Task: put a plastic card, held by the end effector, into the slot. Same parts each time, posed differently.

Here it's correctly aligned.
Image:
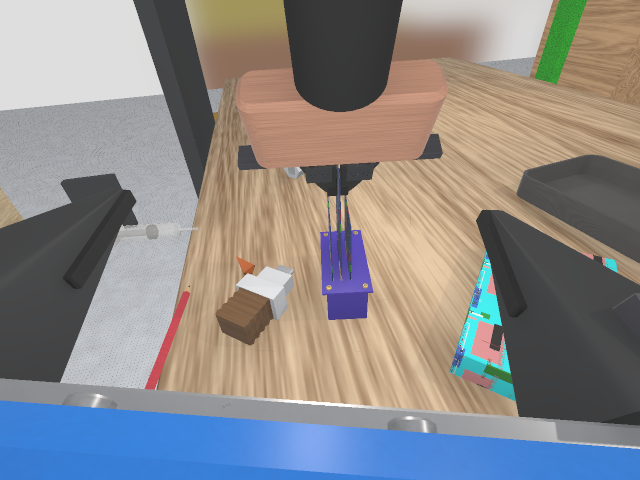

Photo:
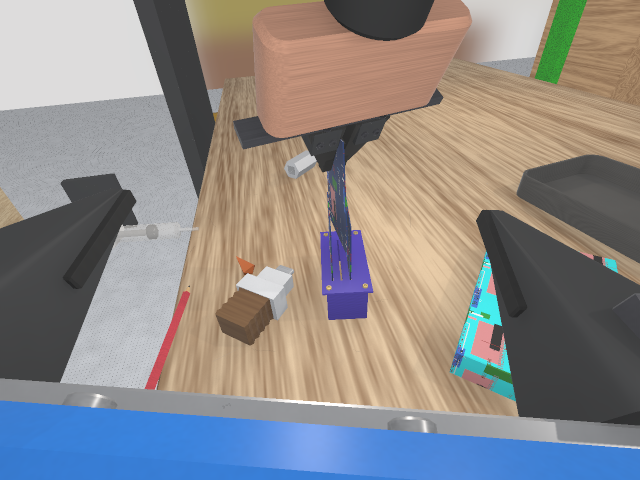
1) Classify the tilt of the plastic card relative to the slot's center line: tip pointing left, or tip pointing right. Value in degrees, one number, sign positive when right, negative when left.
2
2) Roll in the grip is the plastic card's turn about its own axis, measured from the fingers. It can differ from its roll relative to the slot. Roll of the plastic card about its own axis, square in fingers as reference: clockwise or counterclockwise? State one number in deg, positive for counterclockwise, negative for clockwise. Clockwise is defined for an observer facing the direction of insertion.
-12
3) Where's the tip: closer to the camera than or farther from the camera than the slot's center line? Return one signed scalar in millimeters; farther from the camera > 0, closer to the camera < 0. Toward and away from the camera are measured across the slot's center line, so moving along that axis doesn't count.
-7
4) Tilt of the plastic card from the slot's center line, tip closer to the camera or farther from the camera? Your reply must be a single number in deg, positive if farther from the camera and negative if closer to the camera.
-1
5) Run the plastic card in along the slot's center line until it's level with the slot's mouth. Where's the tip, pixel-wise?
(339, 263)
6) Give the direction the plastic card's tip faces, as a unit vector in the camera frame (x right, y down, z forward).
[0.08, 0.80, 0.59]

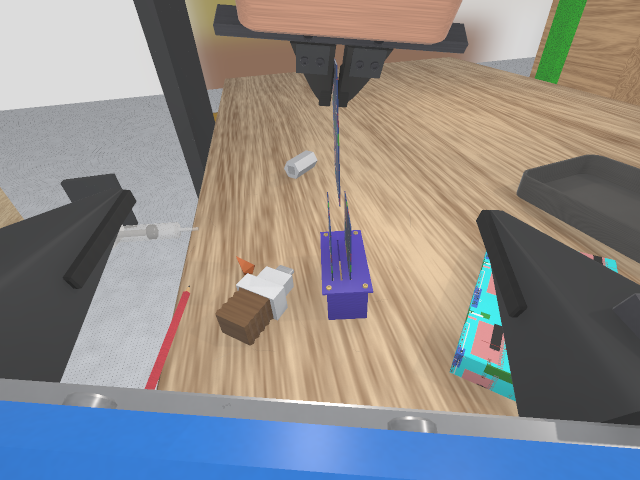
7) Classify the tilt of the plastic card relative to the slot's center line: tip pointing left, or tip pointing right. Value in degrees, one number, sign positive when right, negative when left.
0
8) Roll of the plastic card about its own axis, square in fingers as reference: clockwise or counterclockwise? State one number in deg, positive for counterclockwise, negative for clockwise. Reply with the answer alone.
0
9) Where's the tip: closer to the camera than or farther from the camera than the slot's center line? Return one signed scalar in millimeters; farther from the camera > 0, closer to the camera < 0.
0
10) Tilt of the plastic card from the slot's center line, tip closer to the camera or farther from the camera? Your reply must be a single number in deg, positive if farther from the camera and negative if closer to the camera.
0
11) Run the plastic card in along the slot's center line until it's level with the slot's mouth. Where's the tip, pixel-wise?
(339, 258)
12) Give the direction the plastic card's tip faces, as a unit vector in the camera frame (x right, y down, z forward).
[0.06, 0.80, 0.60]
